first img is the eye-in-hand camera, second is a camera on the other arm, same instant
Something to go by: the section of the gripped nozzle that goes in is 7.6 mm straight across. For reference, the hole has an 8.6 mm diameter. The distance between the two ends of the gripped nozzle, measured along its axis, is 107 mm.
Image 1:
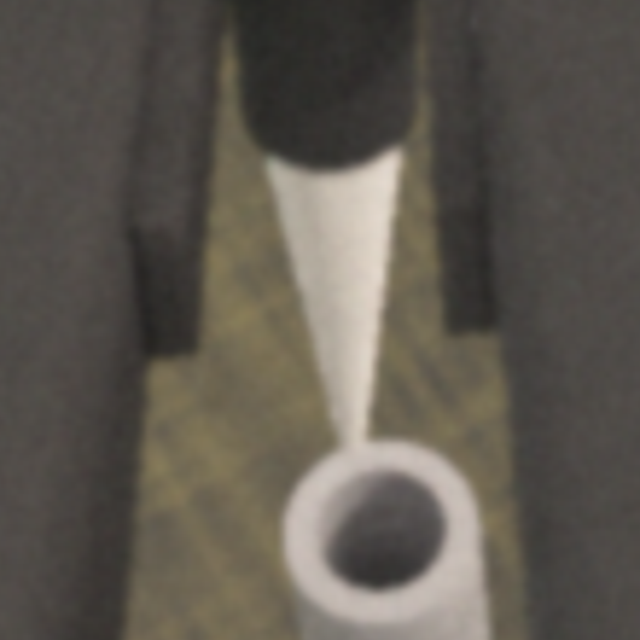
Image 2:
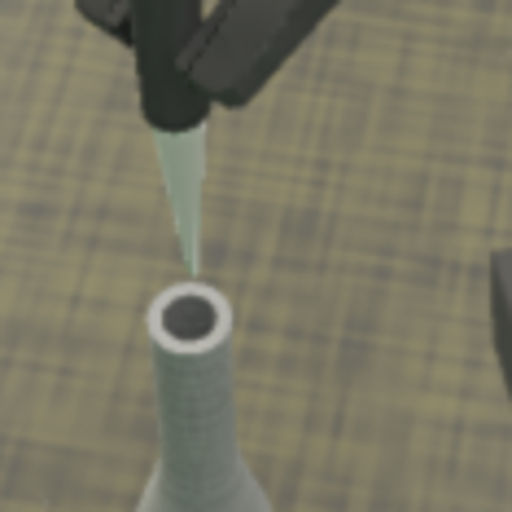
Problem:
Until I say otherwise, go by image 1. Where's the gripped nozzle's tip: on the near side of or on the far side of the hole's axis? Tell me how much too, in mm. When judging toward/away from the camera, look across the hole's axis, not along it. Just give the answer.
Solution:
Near side, 0.3 mm
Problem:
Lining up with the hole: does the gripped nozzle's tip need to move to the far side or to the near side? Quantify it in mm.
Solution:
Far side, 0.3 mm
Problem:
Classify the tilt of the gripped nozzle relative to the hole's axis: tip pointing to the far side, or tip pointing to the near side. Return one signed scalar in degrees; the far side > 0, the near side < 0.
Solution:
1
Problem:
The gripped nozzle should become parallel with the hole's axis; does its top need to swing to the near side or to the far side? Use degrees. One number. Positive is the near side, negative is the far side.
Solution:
-1
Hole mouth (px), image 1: (381, 529)
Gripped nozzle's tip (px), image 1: (351, 439)
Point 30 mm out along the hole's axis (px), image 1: (345, 271)
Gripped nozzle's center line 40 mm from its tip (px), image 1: (326, 40)
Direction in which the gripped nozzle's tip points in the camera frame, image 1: [0.01, 0.70, 0.71]
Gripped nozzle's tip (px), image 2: (193, 271)
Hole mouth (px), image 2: (189, 318)
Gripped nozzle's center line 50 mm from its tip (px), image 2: (168, 26)
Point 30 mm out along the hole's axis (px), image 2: (180, 194)
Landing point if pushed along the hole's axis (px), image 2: (196, 319)
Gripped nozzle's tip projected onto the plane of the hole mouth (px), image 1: (365, 536)
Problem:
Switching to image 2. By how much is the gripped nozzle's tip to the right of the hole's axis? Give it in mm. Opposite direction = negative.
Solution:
1.0
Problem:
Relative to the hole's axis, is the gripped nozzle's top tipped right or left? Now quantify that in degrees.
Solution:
Left, 1 degree
